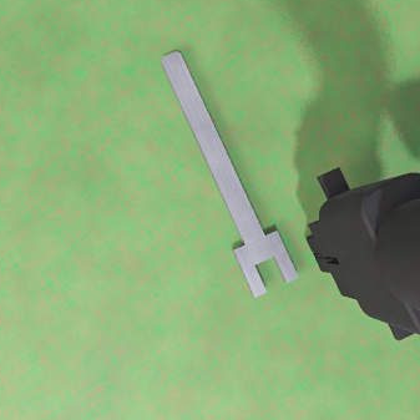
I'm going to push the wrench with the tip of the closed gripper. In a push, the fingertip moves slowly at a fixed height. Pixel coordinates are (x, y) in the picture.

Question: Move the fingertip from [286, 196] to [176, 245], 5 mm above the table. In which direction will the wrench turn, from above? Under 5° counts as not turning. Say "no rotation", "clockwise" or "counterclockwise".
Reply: clockwise
